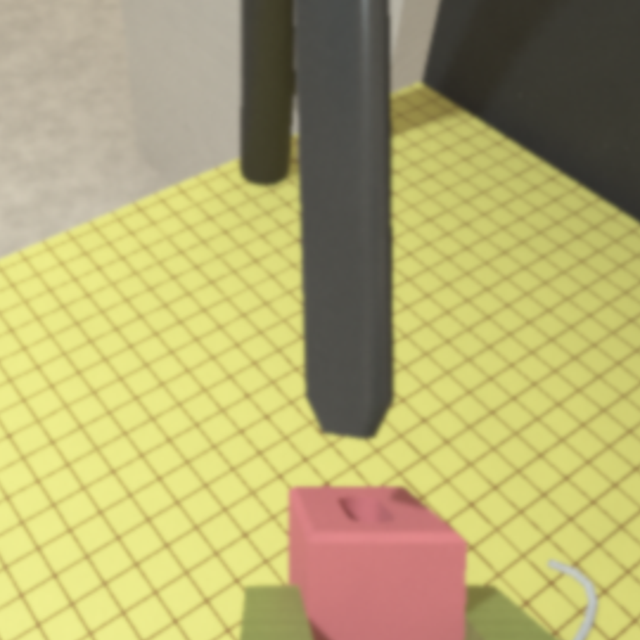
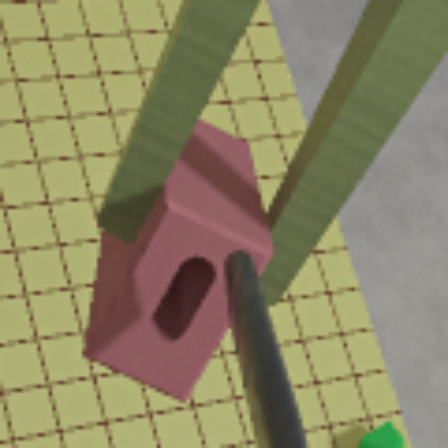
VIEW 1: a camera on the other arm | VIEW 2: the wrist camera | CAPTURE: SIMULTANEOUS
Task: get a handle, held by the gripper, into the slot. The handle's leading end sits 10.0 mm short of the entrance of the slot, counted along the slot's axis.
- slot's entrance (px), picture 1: (364, 508)
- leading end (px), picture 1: (348, 435)
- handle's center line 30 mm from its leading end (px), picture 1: (342, 142)
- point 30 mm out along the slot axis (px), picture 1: (369, 252)
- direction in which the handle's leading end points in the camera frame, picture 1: [0.04, 0.99, 0.13]
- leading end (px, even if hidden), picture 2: (239, 284)
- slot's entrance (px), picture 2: (182, 299)
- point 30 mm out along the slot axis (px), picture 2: (184, 396)
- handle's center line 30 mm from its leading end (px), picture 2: (265, 387)
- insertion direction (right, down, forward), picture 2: [0.05, -0.42, 0.91]
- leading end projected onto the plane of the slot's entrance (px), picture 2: (235, 257)
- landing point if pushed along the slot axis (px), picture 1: (346, 527)
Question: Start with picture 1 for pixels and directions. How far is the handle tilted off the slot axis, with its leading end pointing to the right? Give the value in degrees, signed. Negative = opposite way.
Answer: 2
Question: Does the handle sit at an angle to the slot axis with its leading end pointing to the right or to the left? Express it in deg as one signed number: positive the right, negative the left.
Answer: 2
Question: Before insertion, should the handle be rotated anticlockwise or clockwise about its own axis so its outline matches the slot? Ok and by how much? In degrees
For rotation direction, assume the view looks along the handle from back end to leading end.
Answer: clockwise, 34°
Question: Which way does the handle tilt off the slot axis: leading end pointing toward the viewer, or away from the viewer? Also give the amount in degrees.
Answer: away, 1°
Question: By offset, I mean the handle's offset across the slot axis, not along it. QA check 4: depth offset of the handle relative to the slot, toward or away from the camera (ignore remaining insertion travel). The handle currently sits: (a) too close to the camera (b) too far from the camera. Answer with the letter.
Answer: a
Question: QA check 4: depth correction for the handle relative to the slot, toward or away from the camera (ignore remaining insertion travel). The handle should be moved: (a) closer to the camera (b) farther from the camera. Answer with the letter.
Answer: b
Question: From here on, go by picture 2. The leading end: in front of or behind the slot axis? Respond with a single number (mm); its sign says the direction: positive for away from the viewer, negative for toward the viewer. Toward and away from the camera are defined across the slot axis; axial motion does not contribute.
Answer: -5.6
